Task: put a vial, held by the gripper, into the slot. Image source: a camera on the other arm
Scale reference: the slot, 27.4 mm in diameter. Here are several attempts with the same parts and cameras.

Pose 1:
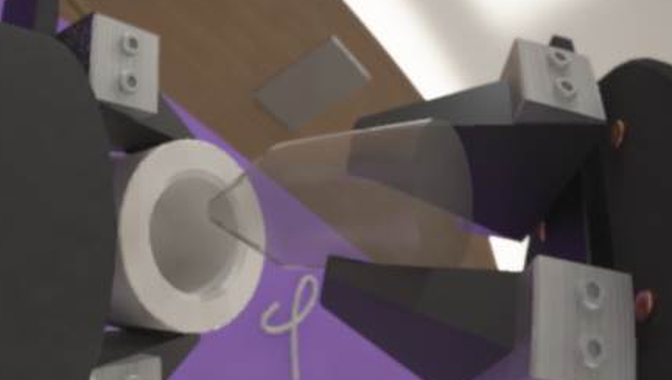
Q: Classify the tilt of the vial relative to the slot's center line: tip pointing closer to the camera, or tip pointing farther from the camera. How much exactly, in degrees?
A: farther, 2°
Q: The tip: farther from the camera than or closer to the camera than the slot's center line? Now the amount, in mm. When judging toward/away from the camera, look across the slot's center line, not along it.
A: farther, 3 mm
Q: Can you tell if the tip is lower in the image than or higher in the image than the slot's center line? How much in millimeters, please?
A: higher, 5 mm
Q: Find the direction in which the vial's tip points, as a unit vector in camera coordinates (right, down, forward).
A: [-0.67, 0.04, 0.74]

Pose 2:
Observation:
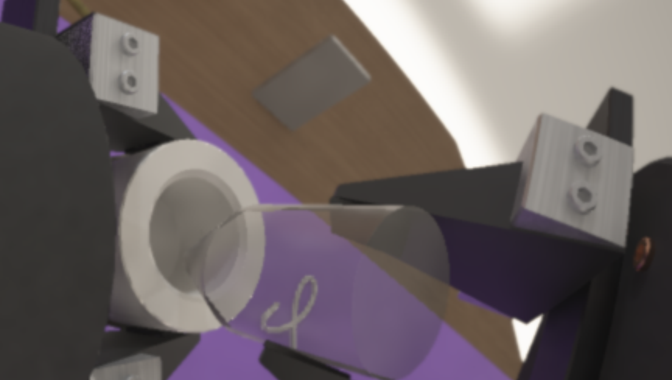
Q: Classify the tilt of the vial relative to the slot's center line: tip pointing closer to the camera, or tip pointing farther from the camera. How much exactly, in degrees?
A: farther, 9°
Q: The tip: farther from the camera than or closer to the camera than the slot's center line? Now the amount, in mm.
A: closer, 4 mm
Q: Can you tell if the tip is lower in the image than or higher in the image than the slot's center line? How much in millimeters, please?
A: lower, 5 mm
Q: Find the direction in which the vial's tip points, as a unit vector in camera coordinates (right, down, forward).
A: [-0.59, -0.02, 0.81]

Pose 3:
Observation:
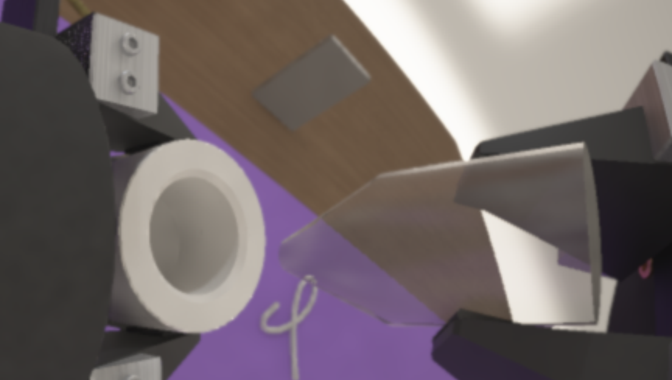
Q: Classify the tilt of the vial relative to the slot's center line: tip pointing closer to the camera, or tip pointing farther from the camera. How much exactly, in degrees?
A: 0°
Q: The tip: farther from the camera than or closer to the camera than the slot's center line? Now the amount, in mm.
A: closer, 2 mm
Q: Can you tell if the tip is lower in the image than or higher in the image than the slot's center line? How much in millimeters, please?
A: lower, 5 mm
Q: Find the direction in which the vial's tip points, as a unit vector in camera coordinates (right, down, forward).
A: [-0.70, 0.09, 0.71]

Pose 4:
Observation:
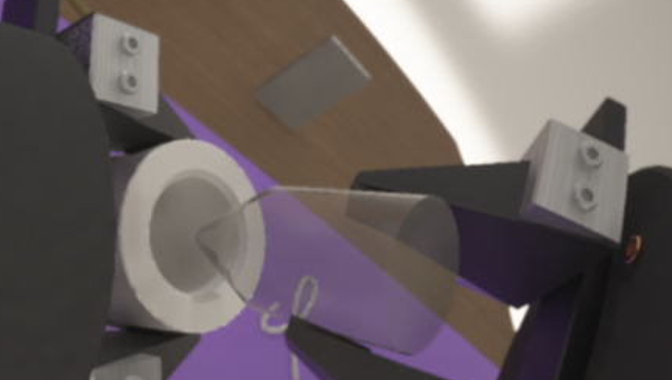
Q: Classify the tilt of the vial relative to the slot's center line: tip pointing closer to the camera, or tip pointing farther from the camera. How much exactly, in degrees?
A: farther, 5°
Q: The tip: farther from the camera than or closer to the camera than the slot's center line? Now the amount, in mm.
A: farther, 1 mm
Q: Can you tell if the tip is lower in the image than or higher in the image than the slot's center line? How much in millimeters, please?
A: lower, 1 mm
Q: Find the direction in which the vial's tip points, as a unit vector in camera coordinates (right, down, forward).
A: [-0.64, -0.08, 0.76]

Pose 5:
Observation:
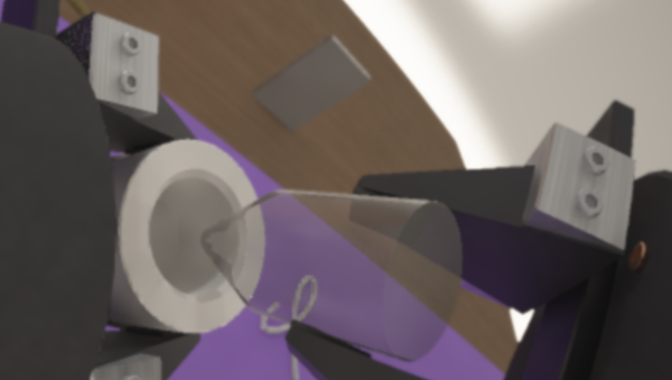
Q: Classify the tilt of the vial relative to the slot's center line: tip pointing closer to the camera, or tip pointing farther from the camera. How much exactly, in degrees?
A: farther, 7°
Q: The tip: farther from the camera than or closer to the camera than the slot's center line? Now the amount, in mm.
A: farther, 2 mm
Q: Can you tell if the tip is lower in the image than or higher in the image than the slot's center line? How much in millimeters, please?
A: lower, 1 mm
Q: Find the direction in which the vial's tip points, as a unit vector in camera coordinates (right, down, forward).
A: [-0.62, -0.08, 0.78]
